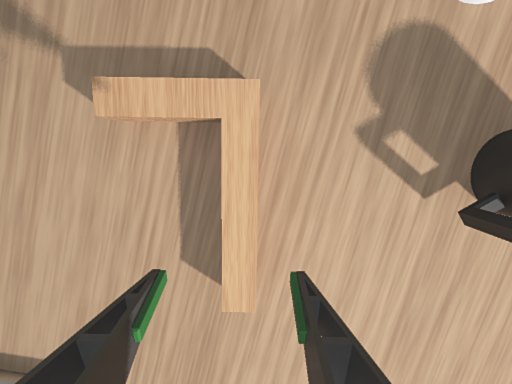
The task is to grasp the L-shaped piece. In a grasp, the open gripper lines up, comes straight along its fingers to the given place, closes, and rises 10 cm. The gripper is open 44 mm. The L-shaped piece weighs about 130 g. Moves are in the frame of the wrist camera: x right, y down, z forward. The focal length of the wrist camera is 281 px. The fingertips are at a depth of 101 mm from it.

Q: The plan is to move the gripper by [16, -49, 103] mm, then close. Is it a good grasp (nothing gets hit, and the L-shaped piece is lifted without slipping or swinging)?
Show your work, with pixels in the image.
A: Open fingertips: [233, 165] and [294, 166]
Their height above the table: 20 mm
Way in: a finger hits the L-shaped piece at [229, 175].
Answer: No

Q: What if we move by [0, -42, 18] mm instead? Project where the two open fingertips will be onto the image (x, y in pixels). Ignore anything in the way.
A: [180, 162] and [284, 163]

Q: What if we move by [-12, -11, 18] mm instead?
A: [152, 235] and [256, 236]

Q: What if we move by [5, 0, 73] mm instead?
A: [213, 240] and [284, 241]

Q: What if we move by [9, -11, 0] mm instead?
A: [193, 243] and [315, 244]
